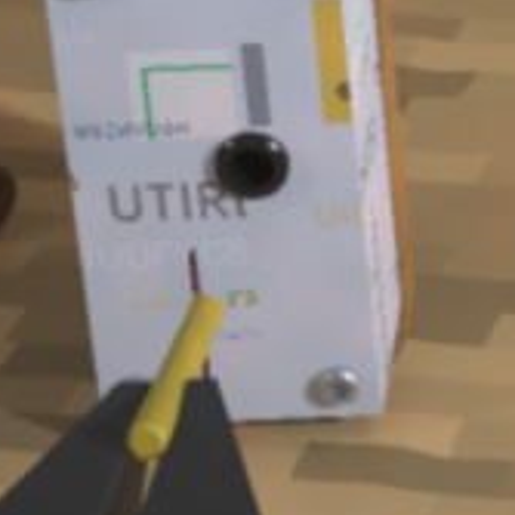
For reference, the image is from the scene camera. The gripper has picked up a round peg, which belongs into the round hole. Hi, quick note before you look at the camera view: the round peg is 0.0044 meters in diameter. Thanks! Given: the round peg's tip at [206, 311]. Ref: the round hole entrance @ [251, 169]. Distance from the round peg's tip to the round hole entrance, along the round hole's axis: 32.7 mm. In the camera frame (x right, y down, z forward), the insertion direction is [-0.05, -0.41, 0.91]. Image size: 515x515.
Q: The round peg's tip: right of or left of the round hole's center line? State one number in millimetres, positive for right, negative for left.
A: -1.1
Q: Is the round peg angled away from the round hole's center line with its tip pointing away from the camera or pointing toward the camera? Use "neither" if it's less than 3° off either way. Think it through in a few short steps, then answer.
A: If it were straight, the round peg would be seen about 34° from end-on
It's seen about 18° from end-on
Its rear end leans 34 - 18 = 16° toward the camera, so its tip points away from the camera
Answer: Away
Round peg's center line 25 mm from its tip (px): [179, 370]
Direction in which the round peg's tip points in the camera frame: [-0.08, -0.12, 0.99]
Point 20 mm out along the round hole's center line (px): [231, 249]
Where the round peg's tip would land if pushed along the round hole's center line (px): [240, 177]
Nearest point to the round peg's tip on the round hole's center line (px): [217, 303]
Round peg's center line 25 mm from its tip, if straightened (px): [177, 426]
